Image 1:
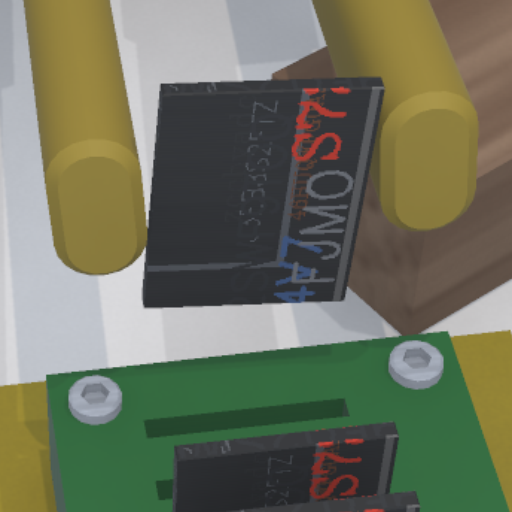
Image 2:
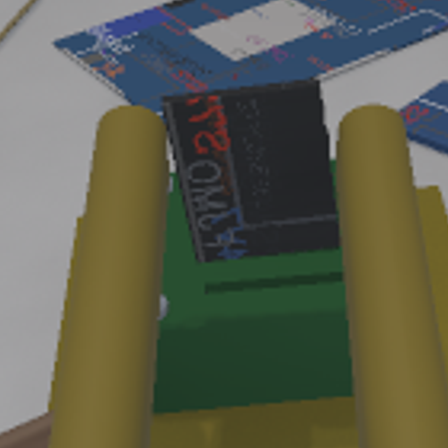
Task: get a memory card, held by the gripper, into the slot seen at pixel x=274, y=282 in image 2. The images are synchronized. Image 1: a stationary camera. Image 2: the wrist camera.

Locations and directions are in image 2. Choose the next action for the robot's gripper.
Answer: Swing the memory card's back end 4° right and 3° away from the camera, pivoting on its leading end. Move the memory card 7.8 mm away from the camera. Then push it straight in.

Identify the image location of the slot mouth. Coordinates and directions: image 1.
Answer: (246, 418)

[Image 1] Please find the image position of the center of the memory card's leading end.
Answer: (242, 299)

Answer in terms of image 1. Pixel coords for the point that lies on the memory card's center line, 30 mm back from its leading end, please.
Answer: (270, 99)

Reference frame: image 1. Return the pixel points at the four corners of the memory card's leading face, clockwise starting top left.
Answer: (141, 297), (340, 290), (344, 302), (143, 309)

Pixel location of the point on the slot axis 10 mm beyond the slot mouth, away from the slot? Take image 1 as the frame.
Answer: (250, 364)

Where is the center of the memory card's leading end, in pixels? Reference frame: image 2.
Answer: (269, 251)

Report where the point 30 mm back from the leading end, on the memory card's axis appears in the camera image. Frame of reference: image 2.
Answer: (242, 101)

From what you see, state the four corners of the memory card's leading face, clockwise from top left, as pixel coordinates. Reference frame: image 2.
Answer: (197, 256), (340, 239), (341, 247), (197, 264)

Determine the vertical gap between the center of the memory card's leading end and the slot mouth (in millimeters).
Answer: 12.8 mm

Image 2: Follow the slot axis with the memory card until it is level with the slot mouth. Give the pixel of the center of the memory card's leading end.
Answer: (274, 311)

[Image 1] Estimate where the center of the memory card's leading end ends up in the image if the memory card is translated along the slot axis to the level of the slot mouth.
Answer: (238, 369)

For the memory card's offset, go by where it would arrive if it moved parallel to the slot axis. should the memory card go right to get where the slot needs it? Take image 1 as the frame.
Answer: yes

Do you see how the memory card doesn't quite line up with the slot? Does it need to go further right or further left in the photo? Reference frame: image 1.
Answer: It needs to go further right.
